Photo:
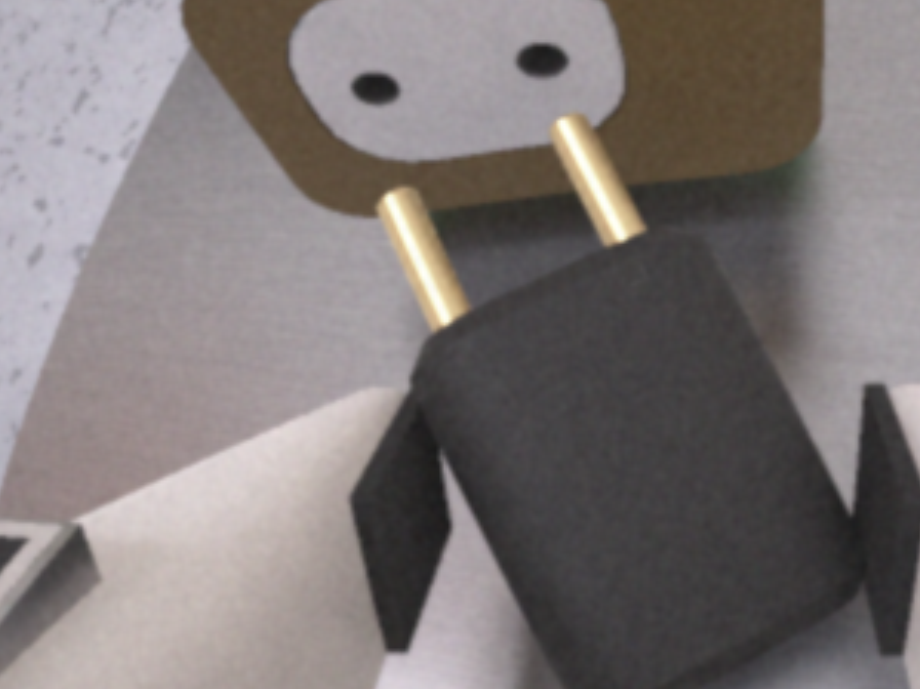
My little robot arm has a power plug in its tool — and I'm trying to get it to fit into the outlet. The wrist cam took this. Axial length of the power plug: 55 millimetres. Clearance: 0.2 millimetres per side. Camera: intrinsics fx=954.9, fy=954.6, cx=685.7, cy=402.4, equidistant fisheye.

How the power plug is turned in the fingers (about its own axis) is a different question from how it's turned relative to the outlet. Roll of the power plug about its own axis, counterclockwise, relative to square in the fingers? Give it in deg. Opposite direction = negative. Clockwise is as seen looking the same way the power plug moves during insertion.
-11
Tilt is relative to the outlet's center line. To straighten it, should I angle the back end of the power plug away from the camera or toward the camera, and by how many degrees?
Toward the camera, 12 degrees
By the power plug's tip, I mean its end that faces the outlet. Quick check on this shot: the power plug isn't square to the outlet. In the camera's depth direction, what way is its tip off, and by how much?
Toward the camera, 12°
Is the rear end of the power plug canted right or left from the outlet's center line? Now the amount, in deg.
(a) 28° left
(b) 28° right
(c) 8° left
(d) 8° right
b
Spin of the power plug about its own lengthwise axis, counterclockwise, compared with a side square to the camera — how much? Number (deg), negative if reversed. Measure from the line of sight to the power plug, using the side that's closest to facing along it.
-7
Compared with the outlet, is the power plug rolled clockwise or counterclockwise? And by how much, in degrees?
11° clockwise
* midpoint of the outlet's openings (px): [456, 74]
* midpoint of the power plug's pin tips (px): [480, 157]
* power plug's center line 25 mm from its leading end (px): [588, 376]
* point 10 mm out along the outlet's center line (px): [448, 145]
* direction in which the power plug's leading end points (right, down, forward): [-0.45, -0.89, 0.06]
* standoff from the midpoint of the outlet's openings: 11 mm
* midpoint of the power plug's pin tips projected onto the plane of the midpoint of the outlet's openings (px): [488, 75]
